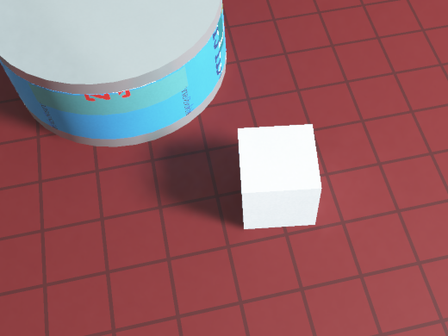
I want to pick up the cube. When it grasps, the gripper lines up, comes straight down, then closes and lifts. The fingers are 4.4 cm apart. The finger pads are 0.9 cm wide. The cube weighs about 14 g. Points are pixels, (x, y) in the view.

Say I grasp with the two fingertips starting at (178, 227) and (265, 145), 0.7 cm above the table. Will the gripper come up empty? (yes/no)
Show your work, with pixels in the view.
Way in: clear.
The fingers overlap it by 1.8 cm from their tips.
They only catch its edge, so the first finger pushes it aside.
Answer: yes
